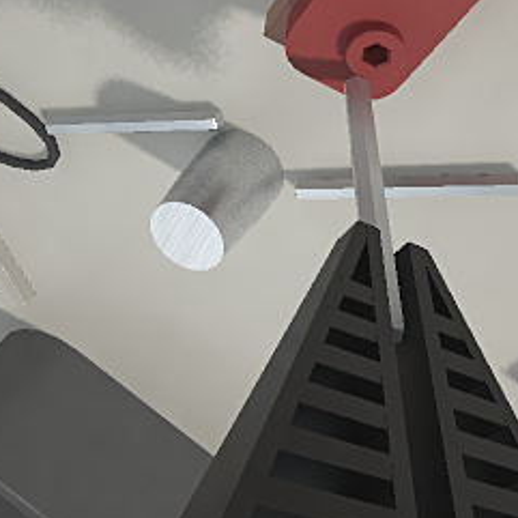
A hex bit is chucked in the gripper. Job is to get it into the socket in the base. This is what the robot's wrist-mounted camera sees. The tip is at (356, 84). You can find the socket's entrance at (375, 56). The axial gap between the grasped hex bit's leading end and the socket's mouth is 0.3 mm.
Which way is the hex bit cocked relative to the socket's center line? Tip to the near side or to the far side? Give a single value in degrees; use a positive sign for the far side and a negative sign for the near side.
-2
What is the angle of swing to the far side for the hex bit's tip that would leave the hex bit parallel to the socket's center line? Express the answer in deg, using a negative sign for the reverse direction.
2
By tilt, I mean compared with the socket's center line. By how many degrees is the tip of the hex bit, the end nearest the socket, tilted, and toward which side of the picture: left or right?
3° to the left
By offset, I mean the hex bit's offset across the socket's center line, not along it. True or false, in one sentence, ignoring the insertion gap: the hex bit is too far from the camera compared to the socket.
True, it is too far from the camera.
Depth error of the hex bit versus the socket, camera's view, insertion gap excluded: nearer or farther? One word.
farther
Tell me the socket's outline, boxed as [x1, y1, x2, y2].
[362, 45, 388, 67]
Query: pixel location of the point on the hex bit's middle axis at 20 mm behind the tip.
(363, 146)
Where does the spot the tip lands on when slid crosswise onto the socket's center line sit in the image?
(375, 57)
